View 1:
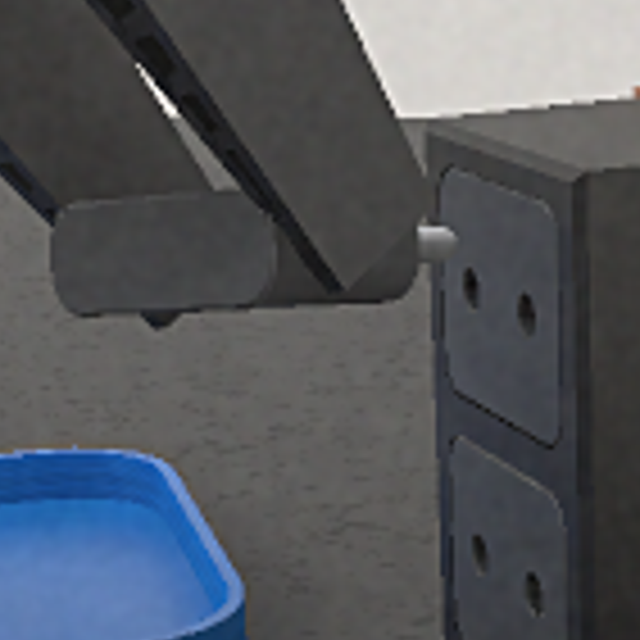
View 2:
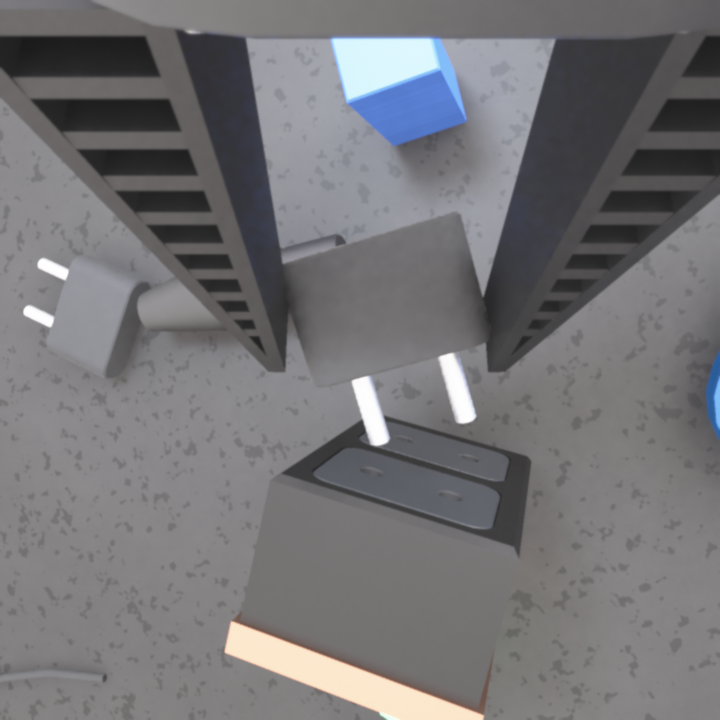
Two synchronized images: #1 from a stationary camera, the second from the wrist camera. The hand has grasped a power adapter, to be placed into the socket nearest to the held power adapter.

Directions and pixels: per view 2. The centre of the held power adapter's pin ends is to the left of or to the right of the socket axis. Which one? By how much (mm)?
0.0 mm
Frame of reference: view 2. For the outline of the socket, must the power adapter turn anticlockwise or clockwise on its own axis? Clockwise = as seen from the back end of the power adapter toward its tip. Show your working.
Across its tip, its midline runs from (371,445) to (476,418)
Matched to the socket, that would run from (373,442) to (476,421)
So it's rolled about 11° anticlockwise
=> clockwise
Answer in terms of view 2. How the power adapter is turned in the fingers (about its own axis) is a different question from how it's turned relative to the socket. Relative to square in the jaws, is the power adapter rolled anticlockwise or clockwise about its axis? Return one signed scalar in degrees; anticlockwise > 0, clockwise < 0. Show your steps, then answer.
Across its tip, its midline runs from (371,445) to (476,418)
Square in the fingers, that would run from (371,447) to (475,417)
So it's rolled about 5° clockwise
=> -5
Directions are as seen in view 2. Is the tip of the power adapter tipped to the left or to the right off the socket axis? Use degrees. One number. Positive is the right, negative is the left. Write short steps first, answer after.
Tip at (423,432)
30 mm back along its center line: (384,298)
If it were straight, that would be at (457,295)
The difference has a component of 69.5 px to the left
At about 4.82 px/mm, that's 69.5 / 4.82 = 14.4 mm
Its back end leans asin(14.4 / 30) = 29° that way, so its tip points to the right
=> +29
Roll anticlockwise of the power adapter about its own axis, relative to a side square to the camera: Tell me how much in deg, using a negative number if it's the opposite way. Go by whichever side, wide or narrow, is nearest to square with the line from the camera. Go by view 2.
-4
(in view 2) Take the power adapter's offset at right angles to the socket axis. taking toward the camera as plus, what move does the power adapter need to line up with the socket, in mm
-9.0 mm
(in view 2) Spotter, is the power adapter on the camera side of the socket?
Yes
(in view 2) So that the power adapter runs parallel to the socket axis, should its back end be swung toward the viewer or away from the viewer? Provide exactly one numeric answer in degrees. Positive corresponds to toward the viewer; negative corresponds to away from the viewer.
-7
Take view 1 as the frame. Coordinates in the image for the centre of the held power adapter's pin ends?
(390,248)
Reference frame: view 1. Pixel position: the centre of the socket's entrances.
(497,303)
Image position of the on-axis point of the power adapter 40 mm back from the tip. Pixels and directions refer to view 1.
(171,254)
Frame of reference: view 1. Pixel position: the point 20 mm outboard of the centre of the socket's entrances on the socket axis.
(357,321)
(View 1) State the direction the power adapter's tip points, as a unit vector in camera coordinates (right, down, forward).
[0.66, -0.10, 0.74]
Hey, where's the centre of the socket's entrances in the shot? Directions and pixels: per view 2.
(410,483)
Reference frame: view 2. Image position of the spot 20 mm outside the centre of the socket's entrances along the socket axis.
(431,400)
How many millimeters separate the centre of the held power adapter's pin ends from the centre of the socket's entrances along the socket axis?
14.5 mm
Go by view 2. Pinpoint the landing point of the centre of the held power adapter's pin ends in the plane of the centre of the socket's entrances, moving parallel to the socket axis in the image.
(407,495)
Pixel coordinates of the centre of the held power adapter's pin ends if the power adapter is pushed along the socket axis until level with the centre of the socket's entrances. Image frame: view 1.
(492,236)
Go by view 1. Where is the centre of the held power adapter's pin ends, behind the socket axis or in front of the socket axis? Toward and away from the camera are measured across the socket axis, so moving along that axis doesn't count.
in front
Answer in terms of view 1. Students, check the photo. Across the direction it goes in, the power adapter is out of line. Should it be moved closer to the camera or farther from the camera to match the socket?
Farther
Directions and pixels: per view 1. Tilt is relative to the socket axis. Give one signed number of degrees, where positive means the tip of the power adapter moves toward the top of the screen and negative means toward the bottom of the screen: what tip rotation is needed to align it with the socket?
3
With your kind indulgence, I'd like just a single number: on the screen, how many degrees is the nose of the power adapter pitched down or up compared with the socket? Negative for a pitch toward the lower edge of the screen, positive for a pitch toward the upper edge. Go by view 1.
-3°
